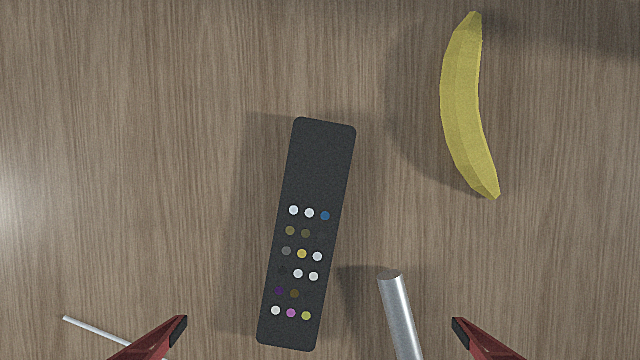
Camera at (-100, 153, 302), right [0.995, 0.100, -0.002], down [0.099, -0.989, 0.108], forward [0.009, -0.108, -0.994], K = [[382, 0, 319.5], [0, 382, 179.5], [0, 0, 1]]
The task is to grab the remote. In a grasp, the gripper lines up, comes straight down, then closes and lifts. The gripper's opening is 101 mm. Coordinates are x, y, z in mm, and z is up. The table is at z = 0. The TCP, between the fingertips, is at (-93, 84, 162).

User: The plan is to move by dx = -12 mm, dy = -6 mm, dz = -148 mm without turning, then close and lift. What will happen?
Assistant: It's held firmly, and lifts cleanly.
